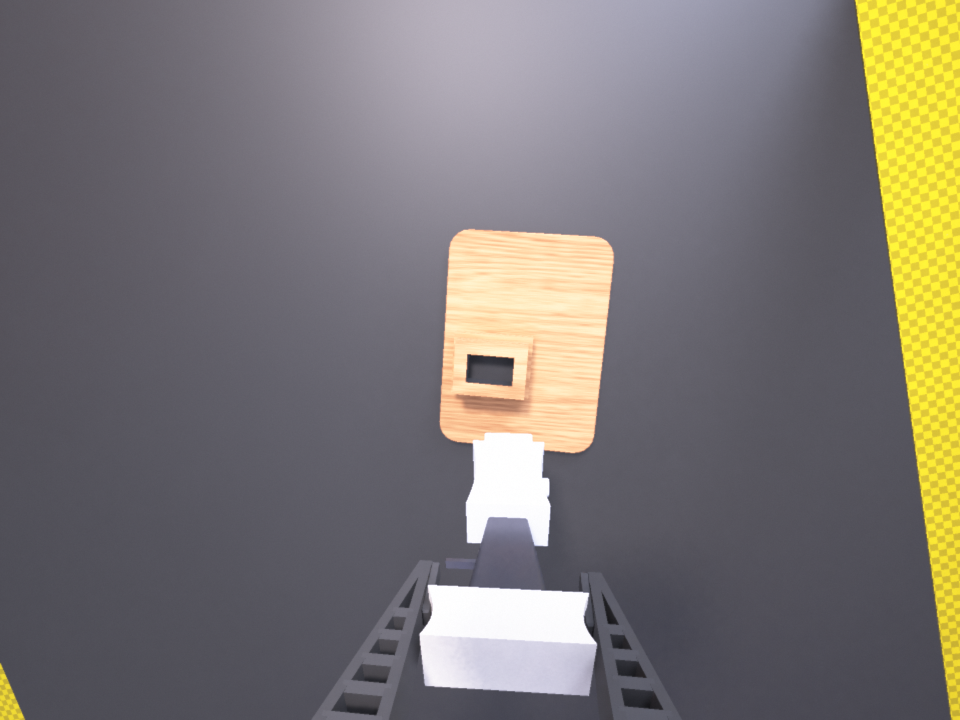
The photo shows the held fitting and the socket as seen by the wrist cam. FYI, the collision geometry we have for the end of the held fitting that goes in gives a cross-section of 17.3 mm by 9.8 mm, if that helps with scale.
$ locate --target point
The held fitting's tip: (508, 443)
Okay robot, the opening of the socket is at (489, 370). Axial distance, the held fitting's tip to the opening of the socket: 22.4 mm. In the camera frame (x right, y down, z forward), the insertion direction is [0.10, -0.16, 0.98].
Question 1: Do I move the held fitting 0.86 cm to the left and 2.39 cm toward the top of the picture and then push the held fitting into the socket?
Not yet. Tilt the held fitting's tail end 18 deg toward the top of the picture, pivoting on its tip. Turn it 3 deg clockwise, as seen from its tail end. Then make that move, and guide it straight in.
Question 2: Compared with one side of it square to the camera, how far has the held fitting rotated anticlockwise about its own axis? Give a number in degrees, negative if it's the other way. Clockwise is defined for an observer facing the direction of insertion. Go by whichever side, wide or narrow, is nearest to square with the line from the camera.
-1
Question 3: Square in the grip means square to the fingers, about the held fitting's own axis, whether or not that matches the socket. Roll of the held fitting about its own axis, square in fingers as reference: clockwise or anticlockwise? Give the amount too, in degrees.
0 deg
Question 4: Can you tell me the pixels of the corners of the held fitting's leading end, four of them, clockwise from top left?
(486, 433), (530, 434), (529, 454), (486, 453)
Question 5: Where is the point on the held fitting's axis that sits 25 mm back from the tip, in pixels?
(507, 489)
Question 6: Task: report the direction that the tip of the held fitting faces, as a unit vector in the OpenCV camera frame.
[0.07, -0.46, 0.89]
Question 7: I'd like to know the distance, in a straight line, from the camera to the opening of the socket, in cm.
20.5 cm
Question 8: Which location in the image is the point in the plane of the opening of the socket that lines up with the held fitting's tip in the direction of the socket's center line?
(509, 426)
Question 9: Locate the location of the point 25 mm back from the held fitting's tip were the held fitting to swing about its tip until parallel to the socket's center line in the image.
(505, 469)
